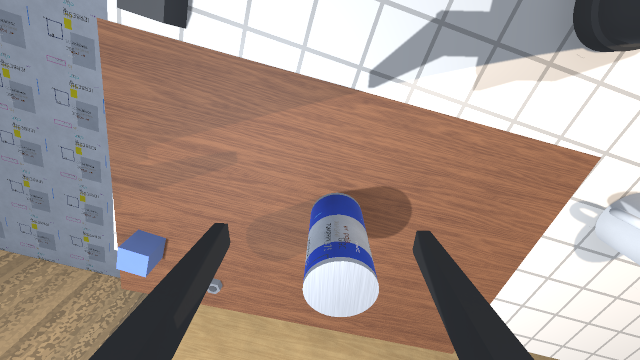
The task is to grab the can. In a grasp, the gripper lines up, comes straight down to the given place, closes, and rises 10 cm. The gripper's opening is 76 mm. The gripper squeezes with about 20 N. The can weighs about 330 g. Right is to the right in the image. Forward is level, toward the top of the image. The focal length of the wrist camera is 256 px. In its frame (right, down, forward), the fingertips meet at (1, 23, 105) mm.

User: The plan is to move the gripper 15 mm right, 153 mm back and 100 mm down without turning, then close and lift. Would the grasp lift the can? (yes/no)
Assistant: no

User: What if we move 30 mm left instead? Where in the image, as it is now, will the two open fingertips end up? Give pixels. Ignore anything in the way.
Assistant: (158, 231) and (341, 238)

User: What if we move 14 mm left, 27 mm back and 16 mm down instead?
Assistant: (220, 257) and (368, 262)
